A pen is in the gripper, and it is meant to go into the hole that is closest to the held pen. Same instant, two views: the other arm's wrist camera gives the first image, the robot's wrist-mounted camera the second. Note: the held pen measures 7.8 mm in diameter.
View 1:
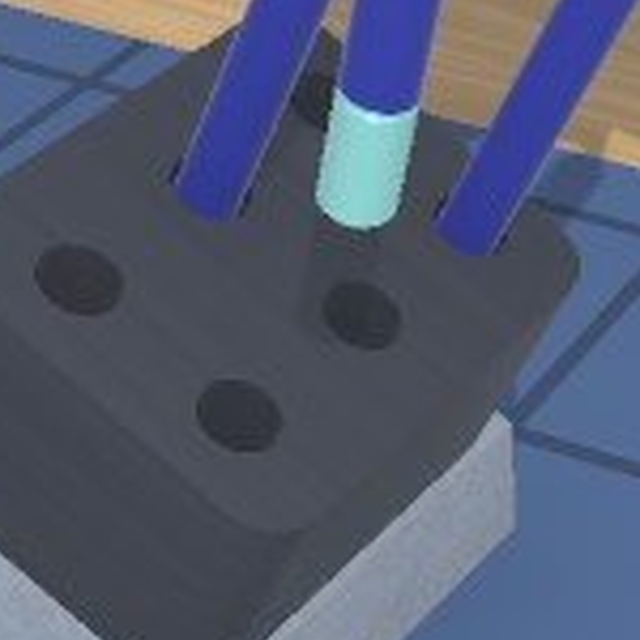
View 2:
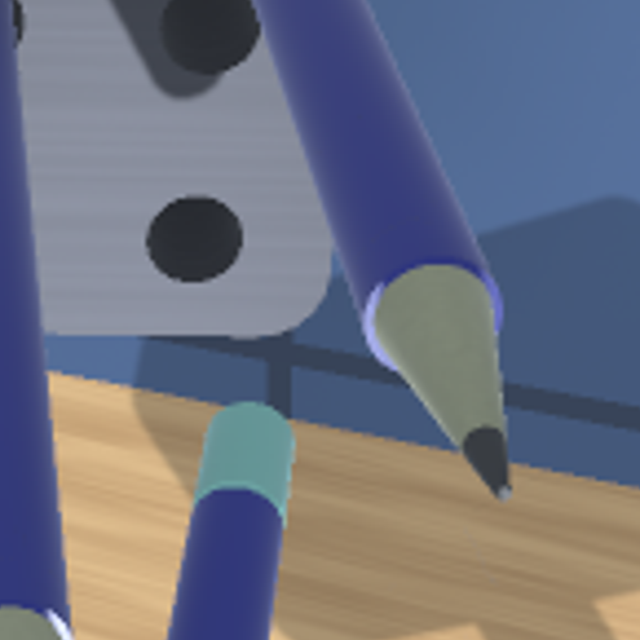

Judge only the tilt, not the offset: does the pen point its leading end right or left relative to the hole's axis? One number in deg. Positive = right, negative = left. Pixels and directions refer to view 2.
11
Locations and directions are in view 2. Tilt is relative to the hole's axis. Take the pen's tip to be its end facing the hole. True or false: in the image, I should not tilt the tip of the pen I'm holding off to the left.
False
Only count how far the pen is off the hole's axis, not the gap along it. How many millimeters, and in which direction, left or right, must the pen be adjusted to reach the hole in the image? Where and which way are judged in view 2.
1 mm, left
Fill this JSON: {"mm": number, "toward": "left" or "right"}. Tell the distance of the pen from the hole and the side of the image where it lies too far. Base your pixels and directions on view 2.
{"mm": 1, "toward": "right"}
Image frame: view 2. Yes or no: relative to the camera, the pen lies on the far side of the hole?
Yes
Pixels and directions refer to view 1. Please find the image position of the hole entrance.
(239,415)
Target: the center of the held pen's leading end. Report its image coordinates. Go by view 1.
(354,207)
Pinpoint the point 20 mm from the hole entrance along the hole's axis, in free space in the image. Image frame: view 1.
(296,302)
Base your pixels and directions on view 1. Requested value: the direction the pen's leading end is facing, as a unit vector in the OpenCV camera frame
[-0.25, 0.63, 0.73]
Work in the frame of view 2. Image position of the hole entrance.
(194,239)
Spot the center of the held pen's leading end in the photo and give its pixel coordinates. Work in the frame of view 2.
(251,434)
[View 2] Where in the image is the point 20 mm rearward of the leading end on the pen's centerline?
(230,562)
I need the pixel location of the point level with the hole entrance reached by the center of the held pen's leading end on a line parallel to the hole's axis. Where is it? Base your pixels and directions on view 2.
(207,246)
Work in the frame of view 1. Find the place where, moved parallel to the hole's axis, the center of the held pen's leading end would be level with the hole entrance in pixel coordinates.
(244,427)
